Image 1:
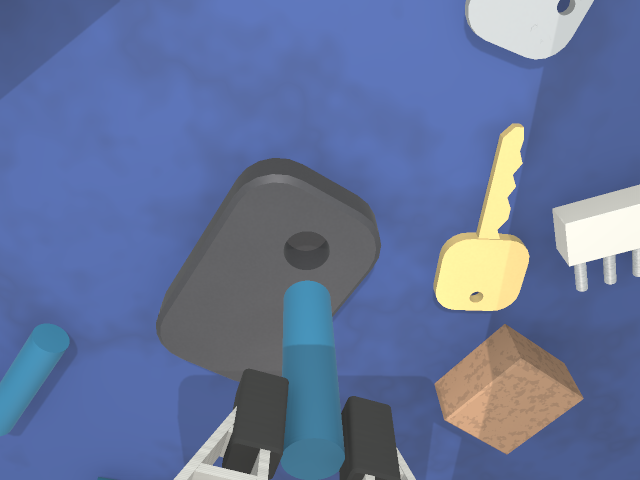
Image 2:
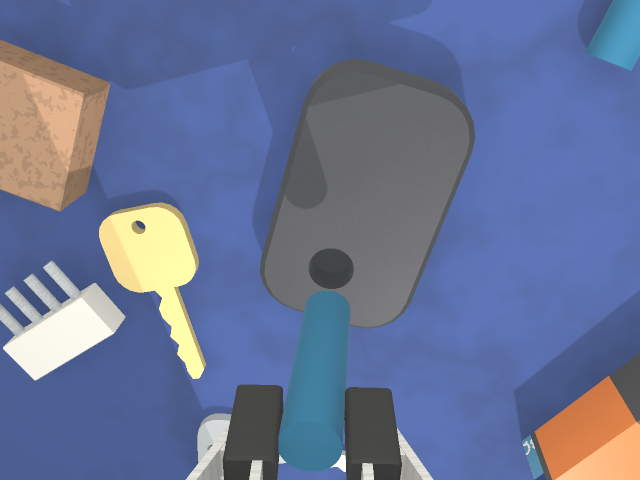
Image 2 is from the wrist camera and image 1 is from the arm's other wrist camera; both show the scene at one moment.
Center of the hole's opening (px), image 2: (331, 269)
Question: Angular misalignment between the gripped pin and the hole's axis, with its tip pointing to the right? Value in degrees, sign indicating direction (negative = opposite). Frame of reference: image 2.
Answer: 0
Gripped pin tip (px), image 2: (327, 310)
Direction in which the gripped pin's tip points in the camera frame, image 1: [-0.04, -0.53, 0.85]
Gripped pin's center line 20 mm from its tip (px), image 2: (320, 363)
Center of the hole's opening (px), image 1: (306, 251)
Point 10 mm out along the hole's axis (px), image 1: (307, 273)
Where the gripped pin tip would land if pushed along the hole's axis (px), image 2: (332, 269)
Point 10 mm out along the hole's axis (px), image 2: (328, 287)
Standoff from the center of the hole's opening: 2.07 cm
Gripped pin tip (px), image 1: (307, 299)
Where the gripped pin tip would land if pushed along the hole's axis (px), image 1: (305, 250)
